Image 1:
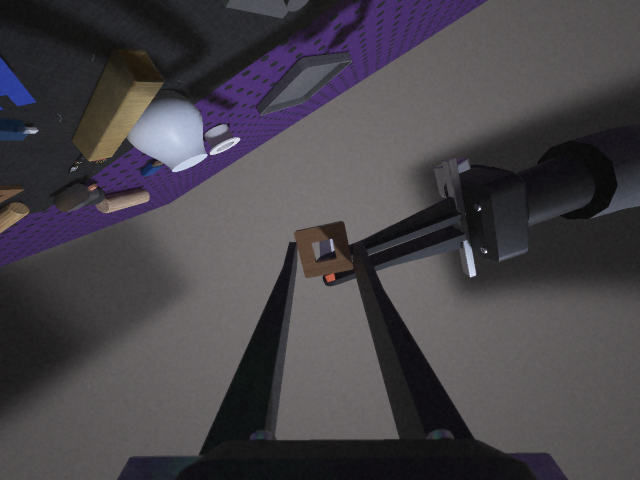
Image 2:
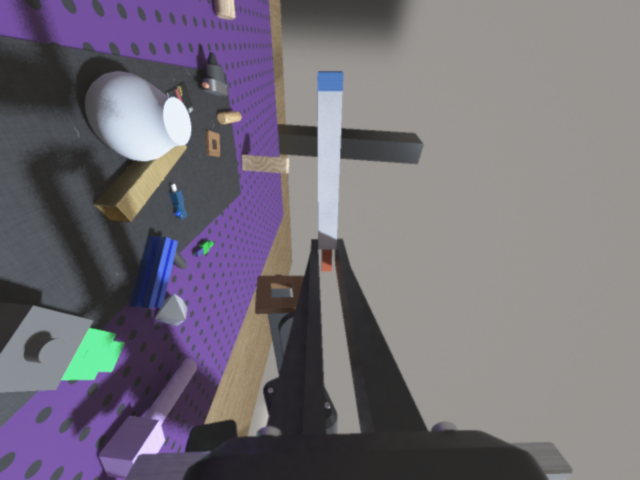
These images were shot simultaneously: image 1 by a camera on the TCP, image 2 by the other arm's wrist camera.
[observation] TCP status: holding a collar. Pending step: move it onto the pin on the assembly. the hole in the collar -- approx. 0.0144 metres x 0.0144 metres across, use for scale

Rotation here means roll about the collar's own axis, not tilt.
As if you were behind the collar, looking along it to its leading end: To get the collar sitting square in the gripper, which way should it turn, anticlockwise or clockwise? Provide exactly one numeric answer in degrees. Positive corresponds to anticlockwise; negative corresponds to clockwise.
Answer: -14
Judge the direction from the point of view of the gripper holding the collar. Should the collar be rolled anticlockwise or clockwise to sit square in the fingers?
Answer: clockwise
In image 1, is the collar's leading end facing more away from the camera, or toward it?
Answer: away
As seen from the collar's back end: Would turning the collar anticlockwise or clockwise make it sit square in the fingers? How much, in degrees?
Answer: 14 deg clockwise
